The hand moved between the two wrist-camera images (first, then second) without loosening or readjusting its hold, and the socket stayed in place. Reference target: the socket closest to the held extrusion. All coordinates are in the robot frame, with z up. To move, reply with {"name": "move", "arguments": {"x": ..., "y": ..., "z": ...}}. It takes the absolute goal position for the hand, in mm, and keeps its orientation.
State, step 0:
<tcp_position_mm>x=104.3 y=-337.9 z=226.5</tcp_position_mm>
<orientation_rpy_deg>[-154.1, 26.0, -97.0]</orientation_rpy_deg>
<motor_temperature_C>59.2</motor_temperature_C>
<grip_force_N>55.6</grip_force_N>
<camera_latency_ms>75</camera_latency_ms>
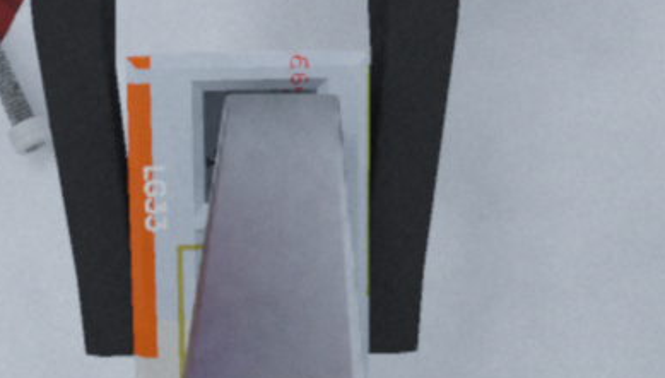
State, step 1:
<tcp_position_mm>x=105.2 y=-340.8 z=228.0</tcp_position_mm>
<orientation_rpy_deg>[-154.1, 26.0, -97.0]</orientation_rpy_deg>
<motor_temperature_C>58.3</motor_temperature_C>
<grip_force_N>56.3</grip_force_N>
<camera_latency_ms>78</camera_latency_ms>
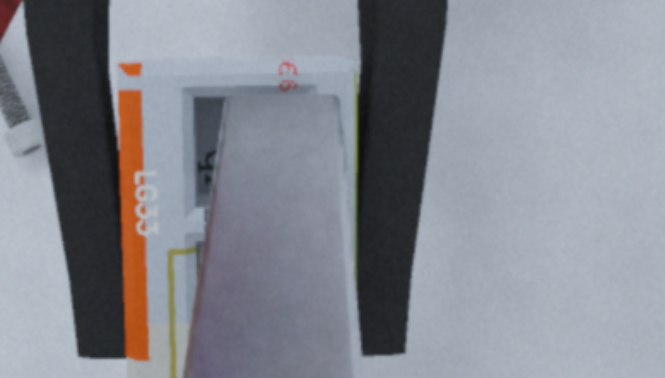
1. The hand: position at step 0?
x=104.3 y=-337.9 z=226.5
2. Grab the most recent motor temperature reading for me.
58.3 C
